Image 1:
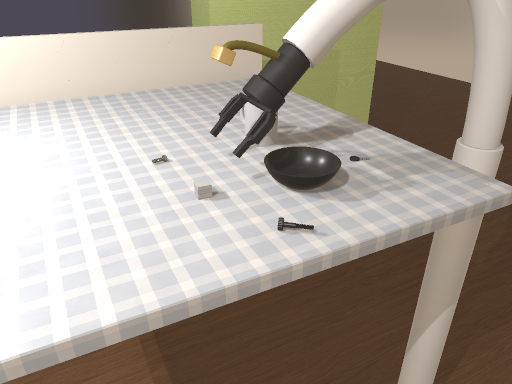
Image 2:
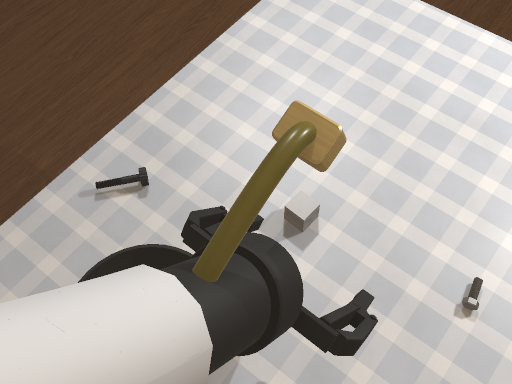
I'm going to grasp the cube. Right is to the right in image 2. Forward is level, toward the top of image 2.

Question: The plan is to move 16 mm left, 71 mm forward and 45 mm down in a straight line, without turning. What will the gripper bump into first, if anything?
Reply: Nothing
